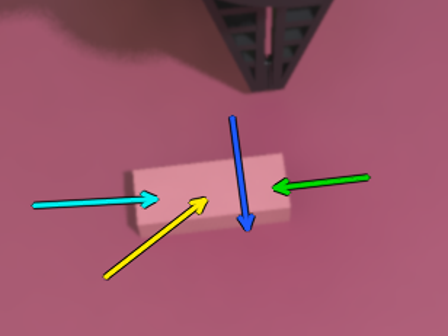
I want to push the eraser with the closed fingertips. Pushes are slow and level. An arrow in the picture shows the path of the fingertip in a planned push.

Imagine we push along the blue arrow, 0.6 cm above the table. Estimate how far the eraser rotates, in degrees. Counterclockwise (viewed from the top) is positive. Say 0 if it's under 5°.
-45
